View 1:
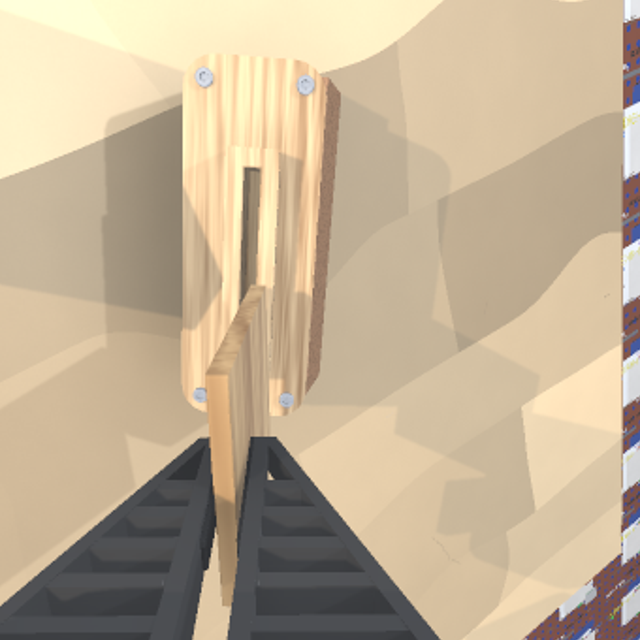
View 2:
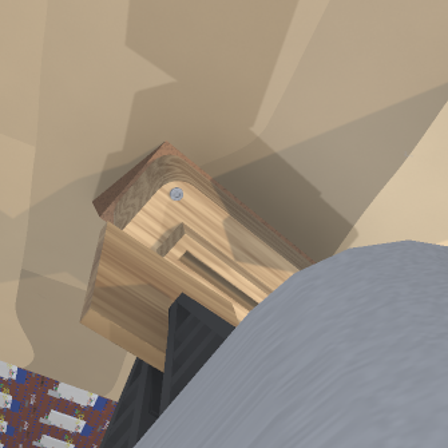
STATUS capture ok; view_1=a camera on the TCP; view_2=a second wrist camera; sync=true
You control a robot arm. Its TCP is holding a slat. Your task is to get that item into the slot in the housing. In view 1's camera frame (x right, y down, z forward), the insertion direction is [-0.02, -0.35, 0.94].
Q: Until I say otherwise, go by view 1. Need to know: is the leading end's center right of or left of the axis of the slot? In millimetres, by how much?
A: Right, 3.0 mm

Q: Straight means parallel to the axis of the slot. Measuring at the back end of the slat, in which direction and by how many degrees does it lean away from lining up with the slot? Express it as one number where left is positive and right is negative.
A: +3.8°

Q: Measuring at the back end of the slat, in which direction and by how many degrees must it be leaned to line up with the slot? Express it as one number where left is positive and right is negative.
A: -3.8°

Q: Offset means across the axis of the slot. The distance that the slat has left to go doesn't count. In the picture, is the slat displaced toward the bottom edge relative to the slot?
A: Yes

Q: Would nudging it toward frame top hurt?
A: No

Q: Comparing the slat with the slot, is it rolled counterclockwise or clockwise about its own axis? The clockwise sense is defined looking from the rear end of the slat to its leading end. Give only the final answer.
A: Counterclockwise

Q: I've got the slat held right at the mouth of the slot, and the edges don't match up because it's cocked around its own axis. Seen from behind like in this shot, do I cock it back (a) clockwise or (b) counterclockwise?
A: a

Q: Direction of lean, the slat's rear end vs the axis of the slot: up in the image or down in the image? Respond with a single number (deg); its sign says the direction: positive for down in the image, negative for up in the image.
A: 6.3

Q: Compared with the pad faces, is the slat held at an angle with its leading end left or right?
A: Right
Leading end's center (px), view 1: [261, 375]
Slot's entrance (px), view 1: [248, 270]
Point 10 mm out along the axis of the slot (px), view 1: [246, 274]
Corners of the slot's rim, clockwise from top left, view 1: [243, 166], [260, 168], [252, 363], [237, 362]
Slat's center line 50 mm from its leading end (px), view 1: [235, 467]
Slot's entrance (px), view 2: [236, 295]
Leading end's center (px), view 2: [168, 267]
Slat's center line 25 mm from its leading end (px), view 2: [172, 300]
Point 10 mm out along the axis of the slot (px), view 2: [242, 310]
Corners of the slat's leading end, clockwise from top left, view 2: [107, 220], [231, 302], [224, 311], [100, 230]
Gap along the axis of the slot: 3.9 mm
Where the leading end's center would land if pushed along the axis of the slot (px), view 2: [167, 262]
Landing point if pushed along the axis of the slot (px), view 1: [262, 372]

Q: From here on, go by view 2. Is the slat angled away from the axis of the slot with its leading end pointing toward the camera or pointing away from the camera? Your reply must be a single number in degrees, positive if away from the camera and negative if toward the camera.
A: 7.3
